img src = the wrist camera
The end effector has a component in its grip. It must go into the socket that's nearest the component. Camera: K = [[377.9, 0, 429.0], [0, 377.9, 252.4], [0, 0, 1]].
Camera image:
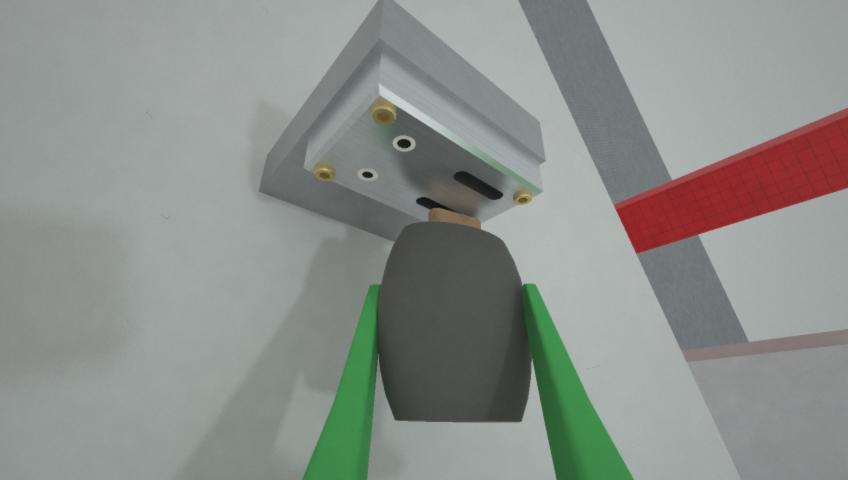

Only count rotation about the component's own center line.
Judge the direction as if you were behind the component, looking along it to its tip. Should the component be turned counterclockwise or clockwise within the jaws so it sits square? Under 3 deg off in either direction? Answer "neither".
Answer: counterclockwise
